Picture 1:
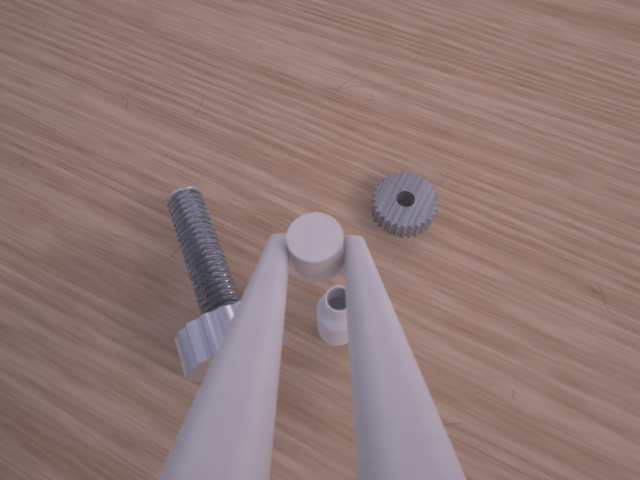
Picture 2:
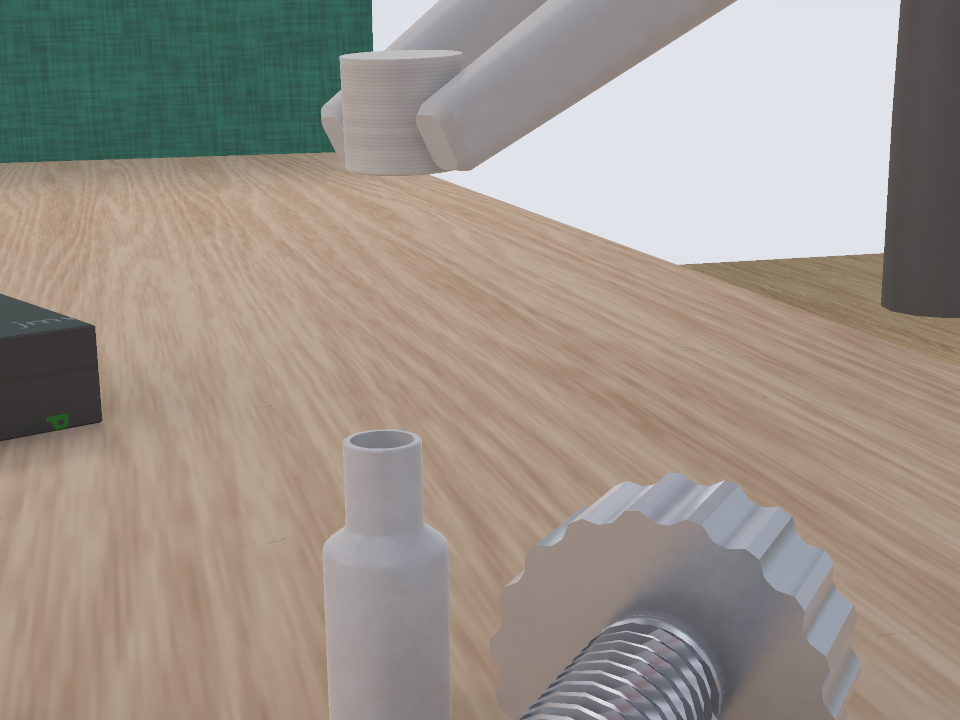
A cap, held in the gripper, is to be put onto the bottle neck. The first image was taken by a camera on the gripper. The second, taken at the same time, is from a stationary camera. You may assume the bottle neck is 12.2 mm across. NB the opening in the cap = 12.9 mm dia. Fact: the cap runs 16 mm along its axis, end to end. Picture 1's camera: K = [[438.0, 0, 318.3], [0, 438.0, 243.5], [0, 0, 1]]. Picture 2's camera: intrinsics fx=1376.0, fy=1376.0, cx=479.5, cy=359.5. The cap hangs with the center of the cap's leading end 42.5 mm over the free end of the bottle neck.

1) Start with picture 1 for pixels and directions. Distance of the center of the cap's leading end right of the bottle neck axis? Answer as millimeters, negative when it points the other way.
-8

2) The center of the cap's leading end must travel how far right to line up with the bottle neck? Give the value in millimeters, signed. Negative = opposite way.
+8
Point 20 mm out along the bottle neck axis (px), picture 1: [340, 282]

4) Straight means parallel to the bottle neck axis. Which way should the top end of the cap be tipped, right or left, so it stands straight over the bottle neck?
It should be tipped right.

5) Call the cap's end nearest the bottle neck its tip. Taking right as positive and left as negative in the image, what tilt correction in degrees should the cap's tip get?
-3°
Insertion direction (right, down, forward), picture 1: [0.02, 0.42, 0.91]
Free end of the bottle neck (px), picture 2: [382, 439]
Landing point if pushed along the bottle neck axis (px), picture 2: [413, 450]
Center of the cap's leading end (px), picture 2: [405, 166]
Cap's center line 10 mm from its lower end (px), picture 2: [402, 96]
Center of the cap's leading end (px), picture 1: [318, 259]
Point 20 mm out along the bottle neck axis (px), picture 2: [378, 312]
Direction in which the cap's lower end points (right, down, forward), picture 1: [0.06, 0.47, 0.88]
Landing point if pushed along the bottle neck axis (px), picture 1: [320, 298]

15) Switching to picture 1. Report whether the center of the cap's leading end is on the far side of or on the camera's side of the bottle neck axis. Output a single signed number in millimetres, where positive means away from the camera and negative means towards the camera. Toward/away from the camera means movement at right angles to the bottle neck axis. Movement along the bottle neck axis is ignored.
0

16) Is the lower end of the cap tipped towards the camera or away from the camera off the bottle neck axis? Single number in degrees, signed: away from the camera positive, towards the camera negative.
-3

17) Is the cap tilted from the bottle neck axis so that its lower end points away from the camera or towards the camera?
Towards
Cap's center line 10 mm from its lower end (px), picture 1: [316, 245]
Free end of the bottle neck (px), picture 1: [338, 298]
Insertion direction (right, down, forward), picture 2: [0.01, 0.98, 0.22]

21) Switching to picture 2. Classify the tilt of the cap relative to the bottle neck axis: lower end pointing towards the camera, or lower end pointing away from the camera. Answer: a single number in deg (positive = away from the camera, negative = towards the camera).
+4

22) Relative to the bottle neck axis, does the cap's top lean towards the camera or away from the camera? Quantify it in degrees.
4° towards
